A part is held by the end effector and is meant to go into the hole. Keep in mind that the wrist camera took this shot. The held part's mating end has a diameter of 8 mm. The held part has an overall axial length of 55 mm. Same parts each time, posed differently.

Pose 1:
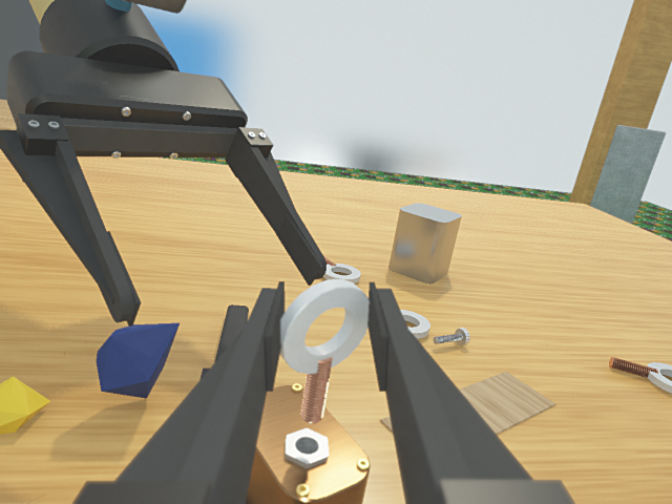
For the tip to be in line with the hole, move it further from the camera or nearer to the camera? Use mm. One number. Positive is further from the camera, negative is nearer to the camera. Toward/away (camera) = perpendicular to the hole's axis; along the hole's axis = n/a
-1.4
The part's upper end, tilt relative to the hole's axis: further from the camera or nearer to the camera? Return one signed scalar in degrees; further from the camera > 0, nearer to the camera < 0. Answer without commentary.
-6
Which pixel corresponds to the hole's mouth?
(307, 445)
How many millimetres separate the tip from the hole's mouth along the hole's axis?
12.1 mm

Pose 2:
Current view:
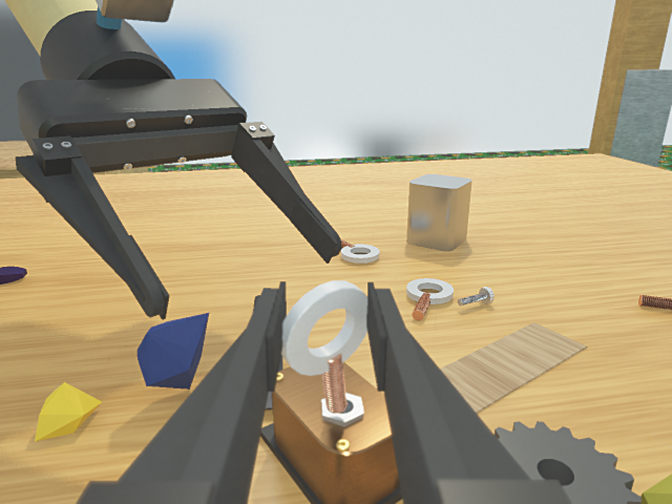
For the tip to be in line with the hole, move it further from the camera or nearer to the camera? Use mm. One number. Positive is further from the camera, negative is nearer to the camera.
4.6
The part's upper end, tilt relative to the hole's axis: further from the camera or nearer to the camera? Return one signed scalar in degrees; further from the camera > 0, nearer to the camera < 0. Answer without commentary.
-13
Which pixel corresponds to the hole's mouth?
(342, 406)
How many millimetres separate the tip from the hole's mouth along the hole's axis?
4.1 mm

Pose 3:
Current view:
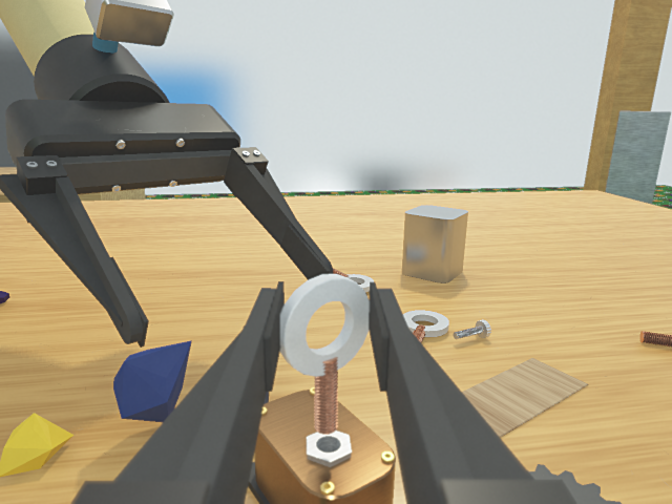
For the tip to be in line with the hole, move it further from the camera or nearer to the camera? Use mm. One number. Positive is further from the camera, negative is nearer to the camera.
2.6
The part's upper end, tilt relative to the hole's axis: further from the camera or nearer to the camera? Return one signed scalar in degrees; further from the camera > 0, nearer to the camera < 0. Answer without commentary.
0
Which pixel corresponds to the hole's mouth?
(328, 444)
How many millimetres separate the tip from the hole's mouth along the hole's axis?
8.9 mm

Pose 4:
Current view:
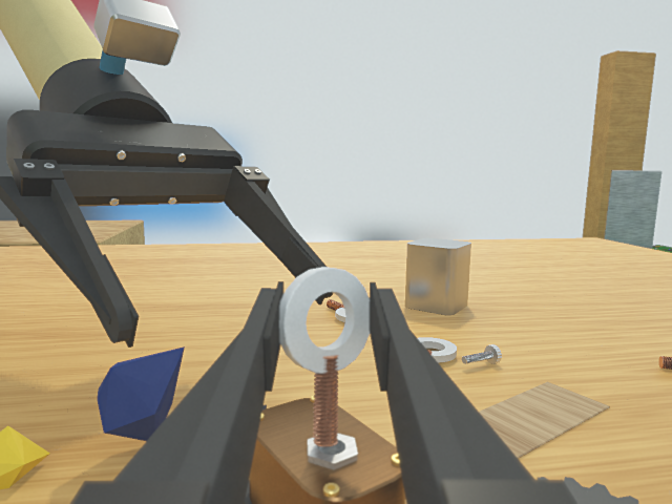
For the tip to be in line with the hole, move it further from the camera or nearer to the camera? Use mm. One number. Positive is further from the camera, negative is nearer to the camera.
0.5
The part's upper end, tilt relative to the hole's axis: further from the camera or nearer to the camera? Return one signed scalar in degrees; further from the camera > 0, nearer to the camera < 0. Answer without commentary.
10
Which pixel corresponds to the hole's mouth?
(332, 446)
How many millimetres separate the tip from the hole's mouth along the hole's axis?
1.7 mm

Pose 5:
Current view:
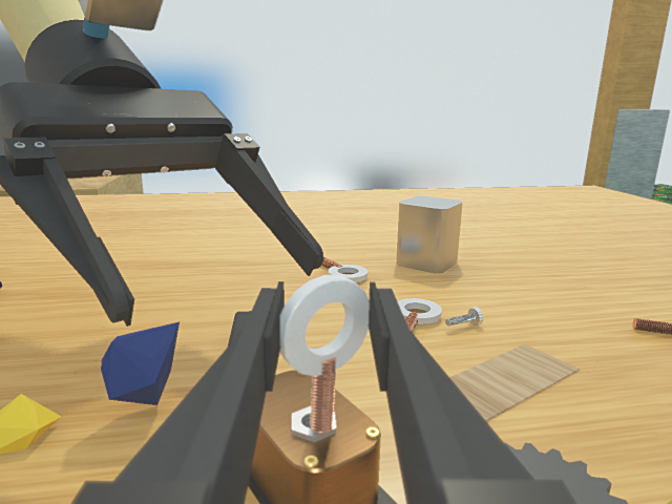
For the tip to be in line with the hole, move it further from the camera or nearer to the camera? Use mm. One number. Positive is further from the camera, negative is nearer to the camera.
3.6
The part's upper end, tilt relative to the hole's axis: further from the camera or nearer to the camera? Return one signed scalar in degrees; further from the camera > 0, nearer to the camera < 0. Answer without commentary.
-1
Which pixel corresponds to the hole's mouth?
(313, 420)
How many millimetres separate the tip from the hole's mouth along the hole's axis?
0.3 mm

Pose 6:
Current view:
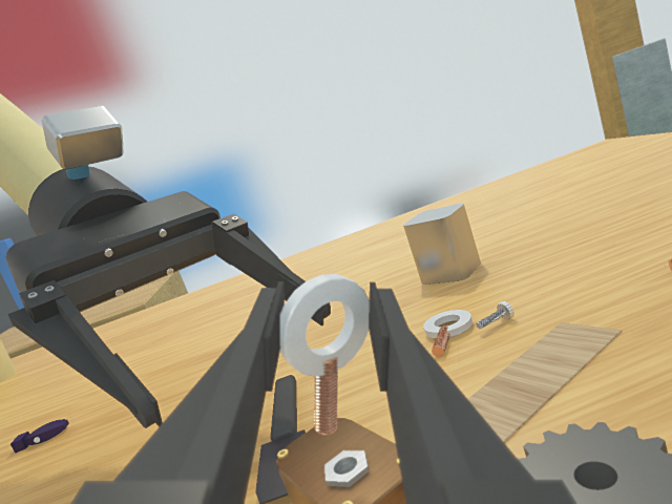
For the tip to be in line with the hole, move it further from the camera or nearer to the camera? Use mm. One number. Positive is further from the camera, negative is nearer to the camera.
1.8
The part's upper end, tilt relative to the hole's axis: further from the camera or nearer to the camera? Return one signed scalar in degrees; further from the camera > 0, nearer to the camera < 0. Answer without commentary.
-10
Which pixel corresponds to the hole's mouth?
(345, 465)
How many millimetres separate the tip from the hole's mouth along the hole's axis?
17.5 mm

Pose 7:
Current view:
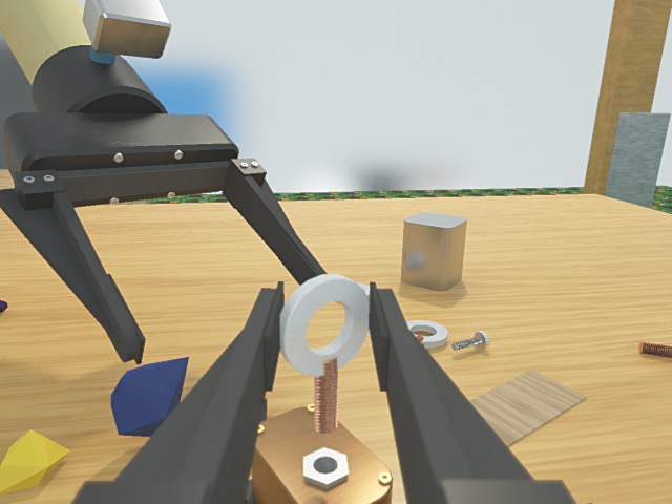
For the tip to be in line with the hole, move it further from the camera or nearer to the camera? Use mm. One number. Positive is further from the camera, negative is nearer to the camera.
0.0
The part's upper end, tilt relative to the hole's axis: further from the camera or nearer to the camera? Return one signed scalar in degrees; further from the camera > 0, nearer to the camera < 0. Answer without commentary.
0
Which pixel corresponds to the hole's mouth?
(325, 464)
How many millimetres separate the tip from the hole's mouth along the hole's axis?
15.5 mm

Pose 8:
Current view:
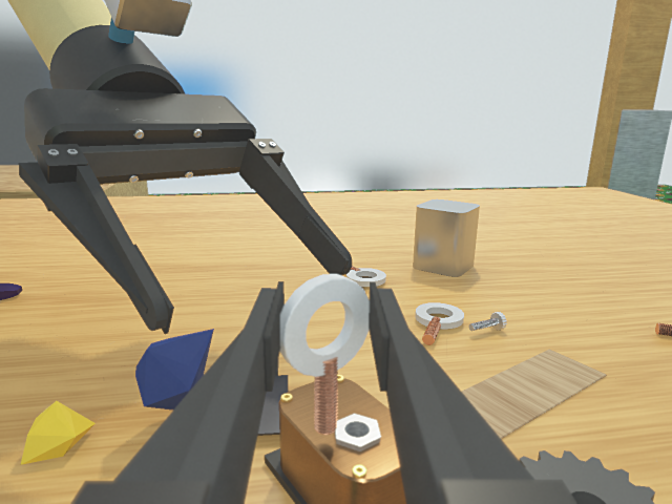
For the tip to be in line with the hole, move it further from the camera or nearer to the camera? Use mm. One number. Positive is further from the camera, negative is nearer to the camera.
4.0
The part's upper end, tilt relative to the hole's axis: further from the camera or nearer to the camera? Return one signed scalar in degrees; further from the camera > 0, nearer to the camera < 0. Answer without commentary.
0
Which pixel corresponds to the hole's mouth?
(357, 429)
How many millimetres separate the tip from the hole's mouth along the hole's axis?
3.4 mm
